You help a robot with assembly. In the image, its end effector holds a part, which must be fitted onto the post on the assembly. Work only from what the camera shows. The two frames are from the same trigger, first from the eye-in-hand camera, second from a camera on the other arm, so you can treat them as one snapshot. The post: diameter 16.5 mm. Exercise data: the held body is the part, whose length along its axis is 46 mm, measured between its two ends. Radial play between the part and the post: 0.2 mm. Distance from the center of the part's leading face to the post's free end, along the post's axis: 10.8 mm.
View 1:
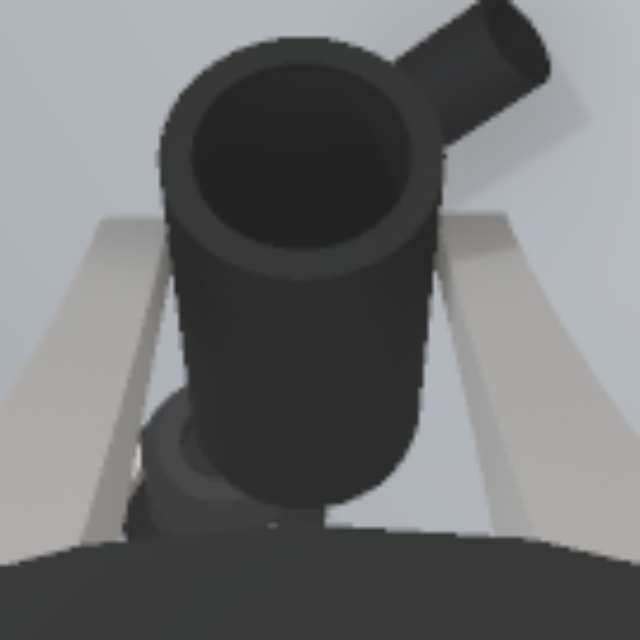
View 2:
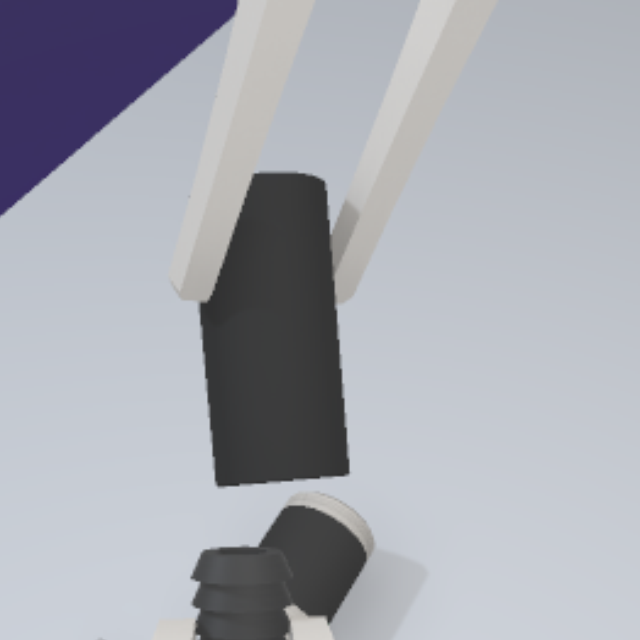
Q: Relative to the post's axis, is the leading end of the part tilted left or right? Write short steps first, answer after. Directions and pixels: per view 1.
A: Leading end at (305, 404)
30 mm back along its center line: (303, 253)
If it were straight, that would be at (314, 286)
The difference has a component of 11.8 px left
At about 12.13 px/mm, that's 11.8 / 12.13 = 1.0 mm
Its back end leans asin(1.0 / 30) = 2° that way, so its leading end points right
=> right
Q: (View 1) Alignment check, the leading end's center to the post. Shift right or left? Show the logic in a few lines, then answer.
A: Leading end at (305, 404), post at (220, 440)
Gap along the axis ≈ 10.8 mm
Pushed straight on, it lands at (302, 439)
Its miss has a component of 81.7 px right
Scale that way ≈ 9.97 px/mm
Offset = 81.7 / 9.97 = 8.2 mm
=> left
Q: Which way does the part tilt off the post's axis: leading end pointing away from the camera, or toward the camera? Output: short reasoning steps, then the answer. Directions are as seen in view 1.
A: Leading end at (305, 404)
30 mm back along its center line: (303, 253)
If it were straight, that would be at (314, 286)
The difference has a component of 33.5 px away from the camera
At about 11.12 px/mm, that's 33.5 / 11.12 = 3.0 mm
Its back end leans asin(3.0 / 30) = 6° that way, so its leading end points toward the camera
=> toward
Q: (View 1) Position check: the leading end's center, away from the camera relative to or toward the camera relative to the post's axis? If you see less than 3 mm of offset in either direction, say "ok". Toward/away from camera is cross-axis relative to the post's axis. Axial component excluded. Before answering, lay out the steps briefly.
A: View 1: leading end at (305, 404), post at (220, 440)
View 2: leading end at (283, 481), post at (241, 551)
Let g be the gap along the axis, d the offset away from view 1's camera, and s the offset to the right in view 1
s ≈ 8.2 mm
In view 1 it looks 3.1 mm out along the axis: 0.31 g + 0.95 d - 0.06 s = 3.1
In view 2 it looks 11.3 mm out along the axis: 0.99 g + 0.11 d + 0.07 s = 11.3
Solving: g = 10.8 mm, d = 0.3 mm
=> ok
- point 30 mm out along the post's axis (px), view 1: (216, 334)
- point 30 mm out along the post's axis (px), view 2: (239, 360)
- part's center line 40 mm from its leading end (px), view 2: (260, 230)
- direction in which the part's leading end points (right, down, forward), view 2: [0.09, 0.99, 0.09]
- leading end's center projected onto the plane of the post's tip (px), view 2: (283, 547)
